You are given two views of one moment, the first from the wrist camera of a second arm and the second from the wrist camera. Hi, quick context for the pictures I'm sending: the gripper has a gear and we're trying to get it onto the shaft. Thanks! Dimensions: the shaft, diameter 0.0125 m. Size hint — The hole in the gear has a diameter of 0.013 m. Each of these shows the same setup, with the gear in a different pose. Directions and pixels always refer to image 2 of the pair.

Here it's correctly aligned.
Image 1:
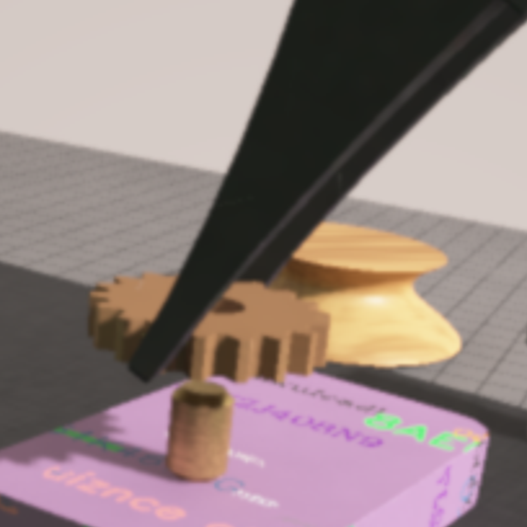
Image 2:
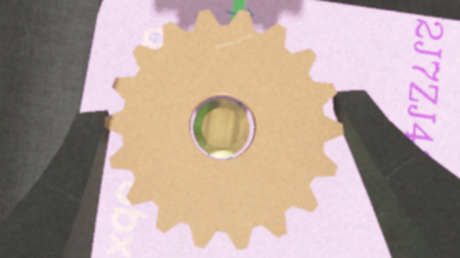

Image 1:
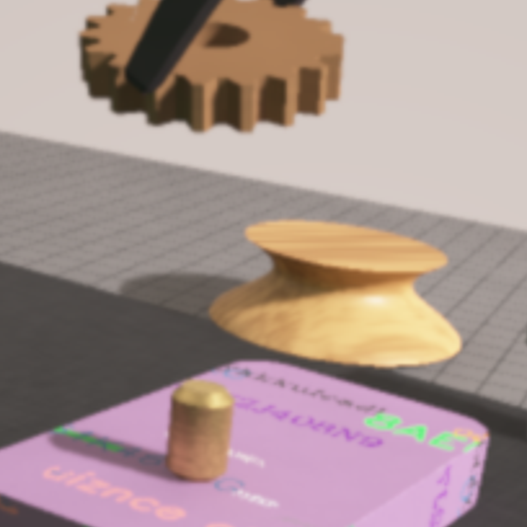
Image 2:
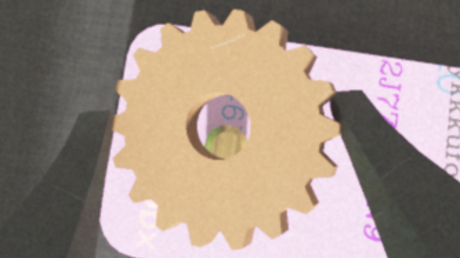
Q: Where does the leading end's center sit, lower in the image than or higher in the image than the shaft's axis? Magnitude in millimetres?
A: higher, 3.7 mm
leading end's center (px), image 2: [227, 126]
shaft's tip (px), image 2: [226, 147]
